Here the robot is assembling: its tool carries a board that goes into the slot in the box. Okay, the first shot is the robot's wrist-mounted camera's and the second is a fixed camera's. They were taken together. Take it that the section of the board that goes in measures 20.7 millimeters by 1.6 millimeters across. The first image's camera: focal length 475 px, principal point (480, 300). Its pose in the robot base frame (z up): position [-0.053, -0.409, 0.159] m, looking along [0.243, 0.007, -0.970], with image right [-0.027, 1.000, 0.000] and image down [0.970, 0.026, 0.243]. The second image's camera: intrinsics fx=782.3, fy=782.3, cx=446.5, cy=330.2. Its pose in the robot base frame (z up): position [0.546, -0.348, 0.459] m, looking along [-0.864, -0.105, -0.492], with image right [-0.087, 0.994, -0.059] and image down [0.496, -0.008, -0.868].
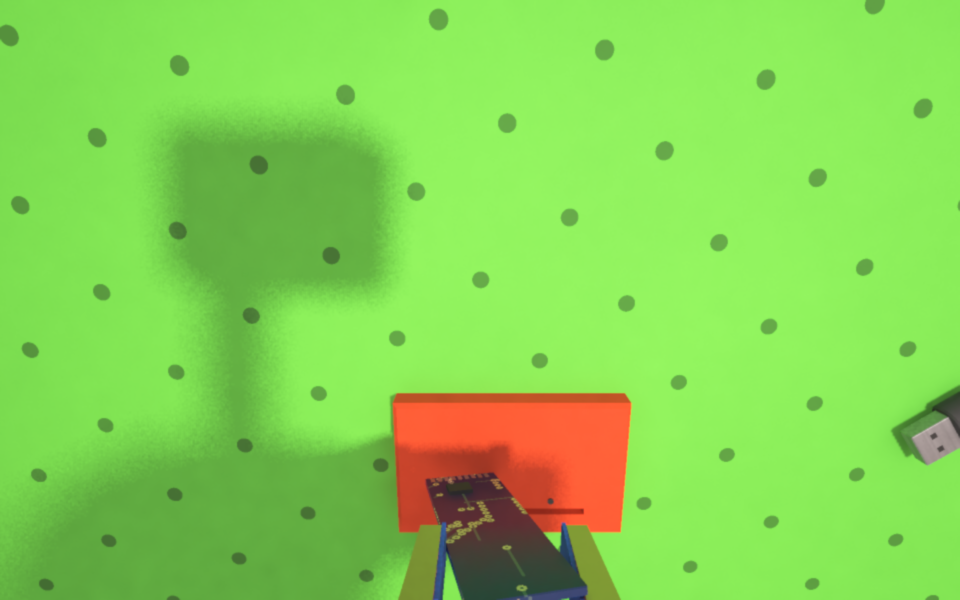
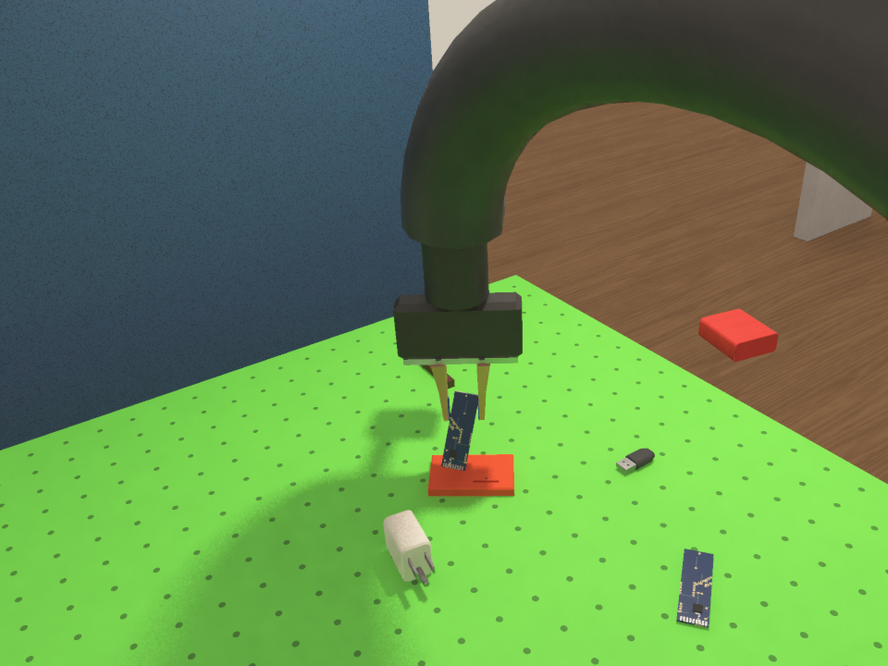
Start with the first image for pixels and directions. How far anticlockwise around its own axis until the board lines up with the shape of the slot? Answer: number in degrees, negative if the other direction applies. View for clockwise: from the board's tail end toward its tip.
0
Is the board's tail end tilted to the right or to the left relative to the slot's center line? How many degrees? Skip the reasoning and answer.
Right, 13 degrees
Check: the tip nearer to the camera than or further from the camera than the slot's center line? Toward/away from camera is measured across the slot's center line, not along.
Nearer
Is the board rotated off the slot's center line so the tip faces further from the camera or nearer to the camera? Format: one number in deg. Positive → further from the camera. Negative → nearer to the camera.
17
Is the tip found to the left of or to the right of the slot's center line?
Left
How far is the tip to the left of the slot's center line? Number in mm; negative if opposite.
27
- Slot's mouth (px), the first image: (550, 511)
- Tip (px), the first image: (459, 478)
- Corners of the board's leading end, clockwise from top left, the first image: (425, 478), (493, 472), (493, 477), (425, 484)
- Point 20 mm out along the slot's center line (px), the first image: (560, 561)
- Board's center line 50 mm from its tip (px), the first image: (501, 552)
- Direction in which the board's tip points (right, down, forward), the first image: [-0.21, 0.07, 0.98]
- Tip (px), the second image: (453, 468)
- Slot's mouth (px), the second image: (486, 481)
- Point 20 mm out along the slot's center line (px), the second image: (485, 462)
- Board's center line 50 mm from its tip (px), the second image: (463, 412)
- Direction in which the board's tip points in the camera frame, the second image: [-0.17, 0.96, 0.21]
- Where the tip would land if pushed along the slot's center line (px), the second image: (453, 470)
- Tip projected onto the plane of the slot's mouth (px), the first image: (460, 473)
